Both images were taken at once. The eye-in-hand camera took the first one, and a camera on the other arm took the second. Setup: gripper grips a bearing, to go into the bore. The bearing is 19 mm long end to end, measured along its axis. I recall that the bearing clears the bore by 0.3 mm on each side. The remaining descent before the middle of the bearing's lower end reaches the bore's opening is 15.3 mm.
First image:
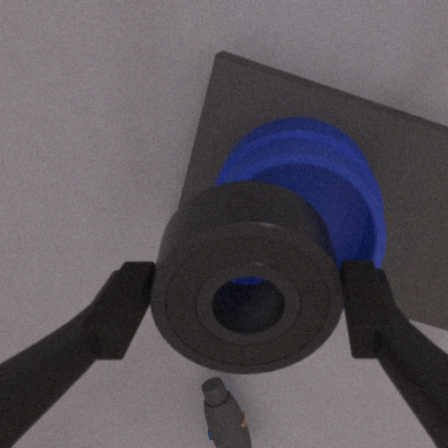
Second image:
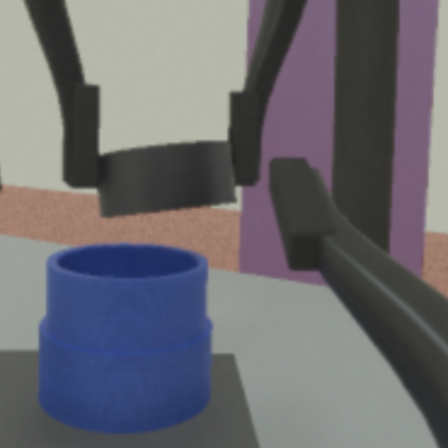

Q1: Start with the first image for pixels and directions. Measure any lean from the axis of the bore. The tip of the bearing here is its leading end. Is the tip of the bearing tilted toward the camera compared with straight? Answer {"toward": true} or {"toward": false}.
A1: {"toward": true}

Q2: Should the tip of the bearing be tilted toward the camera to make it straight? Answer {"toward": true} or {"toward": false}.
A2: {"toward": false}

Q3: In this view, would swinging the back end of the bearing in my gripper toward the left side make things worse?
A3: No

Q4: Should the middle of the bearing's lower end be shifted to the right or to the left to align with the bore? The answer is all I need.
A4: right

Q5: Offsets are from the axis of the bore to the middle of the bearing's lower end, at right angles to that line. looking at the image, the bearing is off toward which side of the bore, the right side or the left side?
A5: the left side
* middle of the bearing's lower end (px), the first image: [247, 258]
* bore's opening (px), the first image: [296, 242]
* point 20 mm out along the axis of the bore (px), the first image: [296, 273]
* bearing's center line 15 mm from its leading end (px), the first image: [248, 295]
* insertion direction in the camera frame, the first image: [0.00, -0.41, 0.91]
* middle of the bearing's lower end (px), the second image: [168, 210]
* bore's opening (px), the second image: [128, 259]
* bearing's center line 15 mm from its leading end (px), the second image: [163, 162]
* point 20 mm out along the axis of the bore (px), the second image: [129, 195]
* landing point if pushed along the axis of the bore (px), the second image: [167, 258]
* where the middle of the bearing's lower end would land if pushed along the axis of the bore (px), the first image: [252, 236]
